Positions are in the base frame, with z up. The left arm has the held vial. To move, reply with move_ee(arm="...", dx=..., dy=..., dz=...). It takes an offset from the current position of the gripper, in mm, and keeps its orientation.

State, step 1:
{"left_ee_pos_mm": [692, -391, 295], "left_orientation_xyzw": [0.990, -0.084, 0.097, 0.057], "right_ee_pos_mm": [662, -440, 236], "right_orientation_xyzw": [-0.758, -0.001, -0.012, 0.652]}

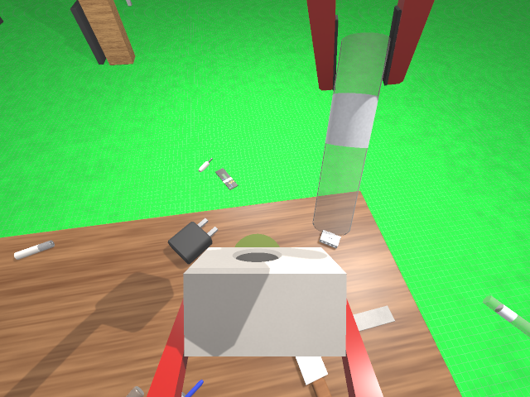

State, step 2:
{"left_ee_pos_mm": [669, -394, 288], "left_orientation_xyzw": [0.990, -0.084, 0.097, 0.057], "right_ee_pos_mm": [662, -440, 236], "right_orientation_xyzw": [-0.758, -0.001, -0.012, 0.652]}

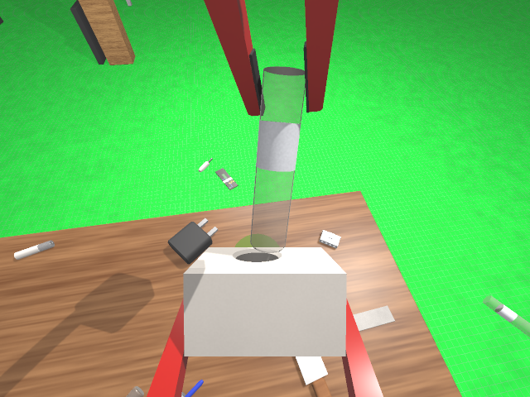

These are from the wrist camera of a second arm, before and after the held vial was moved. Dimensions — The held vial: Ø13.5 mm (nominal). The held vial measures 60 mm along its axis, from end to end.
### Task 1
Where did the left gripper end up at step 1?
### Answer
[692, -391, 295]
